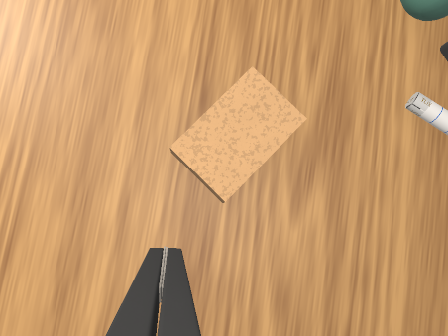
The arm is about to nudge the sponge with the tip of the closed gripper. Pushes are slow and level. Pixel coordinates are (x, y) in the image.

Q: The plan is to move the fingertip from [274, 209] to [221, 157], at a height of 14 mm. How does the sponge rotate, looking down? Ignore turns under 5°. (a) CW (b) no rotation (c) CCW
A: a
